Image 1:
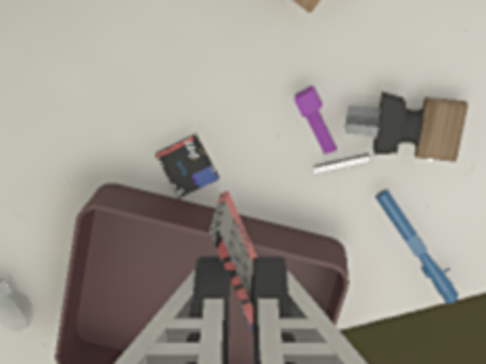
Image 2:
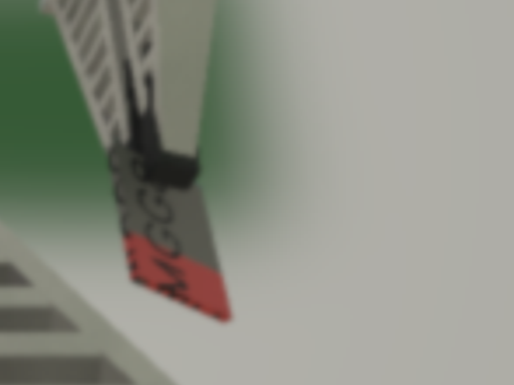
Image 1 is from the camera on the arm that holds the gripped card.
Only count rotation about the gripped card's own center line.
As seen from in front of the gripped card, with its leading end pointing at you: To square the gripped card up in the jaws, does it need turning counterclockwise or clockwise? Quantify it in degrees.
22° counterclockwise

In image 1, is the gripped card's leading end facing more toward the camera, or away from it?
away
